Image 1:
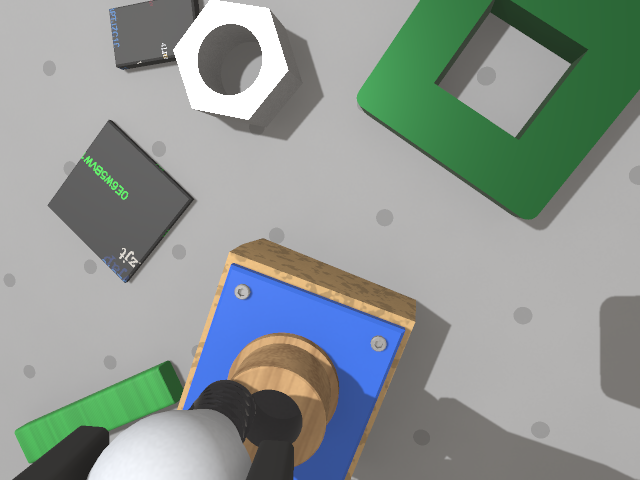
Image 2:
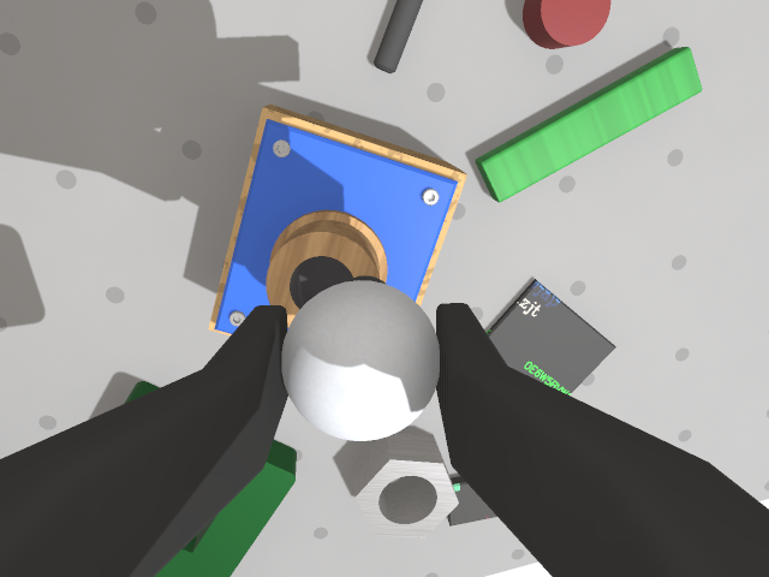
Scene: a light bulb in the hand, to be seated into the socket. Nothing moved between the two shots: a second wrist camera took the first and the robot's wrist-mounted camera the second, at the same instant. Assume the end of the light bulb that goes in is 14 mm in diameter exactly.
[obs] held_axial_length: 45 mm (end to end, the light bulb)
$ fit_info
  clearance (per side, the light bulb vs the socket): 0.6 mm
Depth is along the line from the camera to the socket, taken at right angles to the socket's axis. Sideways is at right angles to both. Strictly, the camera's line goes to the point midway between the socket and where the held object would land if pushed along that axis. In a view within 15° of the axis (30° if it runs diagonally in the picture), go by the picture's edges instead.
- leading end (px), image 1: [227, 406]
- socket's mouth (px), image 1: [270, 420]
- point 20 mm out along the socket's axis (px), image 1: [249, 475]
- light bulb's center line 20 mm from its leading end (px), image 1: [195, 459]
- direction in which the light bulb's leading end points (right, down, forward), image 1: [0.10, -0.14, 0.98]
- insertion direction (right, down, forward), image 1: [0.09, -0.14, 0.99]
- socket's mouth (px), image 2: [322, 288]
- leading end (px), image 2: [365, 303]
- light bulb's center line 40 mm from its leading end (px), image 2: [359, 383]
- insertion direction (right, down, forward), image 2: [-0.01, -0.30, 0.96]
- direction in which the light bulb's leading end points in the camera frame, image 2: [-0.02, -0.29, 0.96]
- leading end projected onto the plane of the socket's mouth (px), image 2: [365, 301]
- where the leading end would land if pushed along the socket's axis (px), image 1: [229, 403]
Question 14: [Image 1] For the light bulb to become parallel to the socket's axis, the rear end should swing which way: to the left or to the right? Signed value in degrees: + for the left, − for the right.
0
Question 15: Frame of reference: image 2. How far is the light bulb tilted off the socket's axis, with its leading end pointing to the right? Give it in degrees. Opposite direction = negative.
0
